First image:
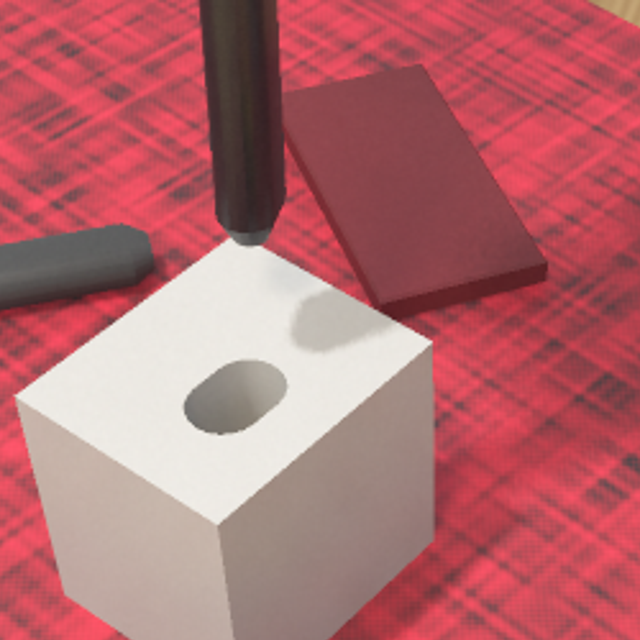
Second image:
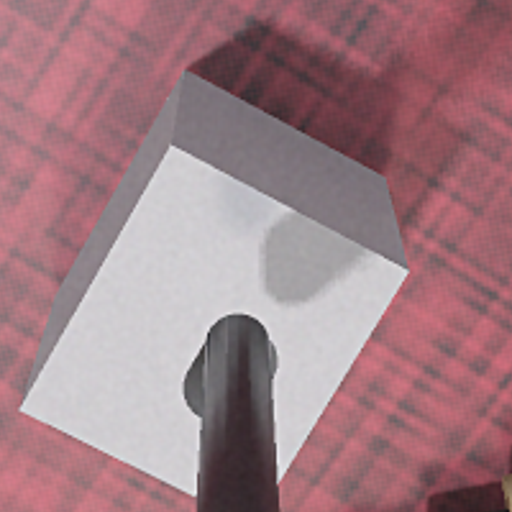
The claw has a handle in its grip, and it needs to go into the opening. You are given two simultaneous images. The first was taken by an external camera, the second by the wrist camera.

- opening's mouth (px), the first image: [235, 396]
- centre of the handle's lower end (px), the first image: [253, 230]
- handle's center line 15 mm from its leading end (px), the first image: [246, 134]
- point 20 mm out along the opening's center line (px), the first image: [222, 287]
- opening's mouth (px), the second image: [230, 374]
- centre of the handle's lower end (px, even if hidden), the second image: [237, 351]
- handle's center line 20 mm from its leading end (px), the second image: [237, 408]
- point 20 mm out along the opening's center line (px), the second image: [228, 439]
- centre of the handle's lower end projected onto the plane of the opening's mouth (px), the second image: [238, 294]
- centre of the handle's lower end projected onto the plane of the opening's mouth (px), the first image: [264, 338]
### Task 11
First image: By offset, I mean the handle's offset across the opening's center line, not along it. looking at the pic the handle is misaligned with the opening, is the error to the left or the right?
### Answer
to the right
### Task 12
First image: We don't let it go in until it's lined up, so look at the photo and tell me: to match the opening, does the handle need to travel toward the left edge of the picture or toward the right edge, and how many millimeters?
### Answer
Toward the left edge, 4.9 mm
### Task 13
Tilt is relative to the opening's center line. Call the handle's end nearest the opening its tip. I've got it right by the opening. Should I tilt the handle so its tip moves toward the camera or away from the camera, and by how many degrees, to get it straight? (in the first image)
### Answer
Tip away from the camera, 4°
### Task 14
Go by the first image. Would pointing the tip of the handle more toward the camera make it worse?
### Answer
Yes
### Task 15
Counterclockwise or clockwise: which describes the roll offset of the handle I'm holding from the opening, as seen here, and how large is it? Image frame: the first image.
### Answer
Counterclockwise, 28°.
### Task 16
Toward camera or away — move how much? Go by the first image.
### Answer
11.4 mm toward the camera.
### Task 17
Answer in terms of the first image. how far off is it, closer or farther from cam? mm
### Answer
farther, 11.4 mm
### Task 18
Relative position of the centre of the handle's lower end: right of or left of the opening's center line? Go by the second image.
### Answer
right
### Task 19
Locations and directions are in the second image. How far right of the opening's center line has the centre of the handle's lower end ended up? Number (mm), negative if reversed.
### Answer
0.9
